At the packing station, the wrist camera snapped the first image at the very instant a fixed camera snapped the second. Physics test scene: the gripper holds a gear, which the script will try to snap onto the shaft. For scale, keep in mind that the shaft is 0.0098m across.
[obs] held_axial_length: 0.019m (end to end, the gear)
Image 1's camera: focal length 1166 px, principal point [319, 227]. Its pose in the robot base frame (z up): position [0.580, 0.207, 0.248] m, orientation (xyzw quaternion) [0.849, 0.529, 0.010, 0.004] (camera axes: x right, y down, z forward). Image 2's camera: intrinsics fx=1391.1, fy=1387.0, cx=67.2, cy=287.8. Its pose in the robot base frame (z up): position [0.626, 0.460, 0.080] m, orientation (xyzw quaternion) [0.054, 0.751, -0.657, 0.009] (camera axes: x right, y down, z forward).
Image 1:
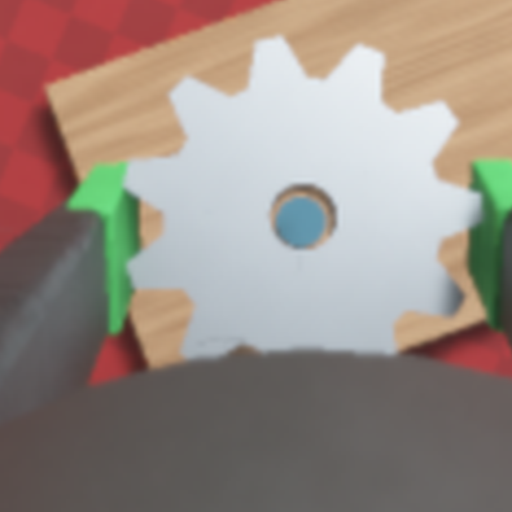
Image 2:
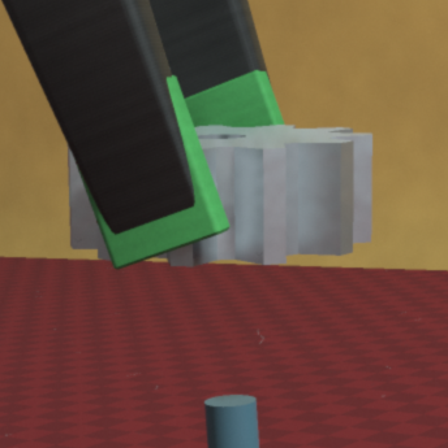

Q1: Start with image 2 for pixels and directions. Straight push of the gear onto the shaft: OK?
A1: No. Tilt the gear's tail end 3° to the left and 3° away from the viewer, pivoting on its leading end. Then push it straight on.
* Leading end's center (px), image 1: [300, 223]
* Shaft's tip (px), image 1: [300, 221]
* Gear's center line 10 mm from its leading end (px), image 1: [301, 220]
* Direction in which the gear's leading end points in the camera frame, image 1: [-0.04, 0.05, 1.00]
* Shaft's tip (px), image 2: [230, 400]
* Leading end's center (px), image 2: [219, 240]
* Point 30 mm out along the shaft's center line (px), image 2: [218, 243]
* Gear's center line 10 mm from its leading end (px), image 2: [218, 187]
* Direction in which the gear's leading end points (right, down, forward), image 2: [0.03, 0.98, 0.19]
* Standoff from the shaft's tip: 30.6 mm
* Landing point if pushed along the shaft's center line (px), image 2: [230, 400]
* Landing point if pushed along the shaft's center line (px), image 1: [300, 221]
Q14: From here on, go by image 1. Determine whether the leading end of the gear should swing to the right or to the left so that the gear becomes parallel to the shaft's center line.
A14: Right
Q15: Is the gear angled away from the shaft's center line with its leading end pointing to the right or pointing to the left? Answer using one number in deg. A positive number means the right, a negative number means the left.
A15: -2
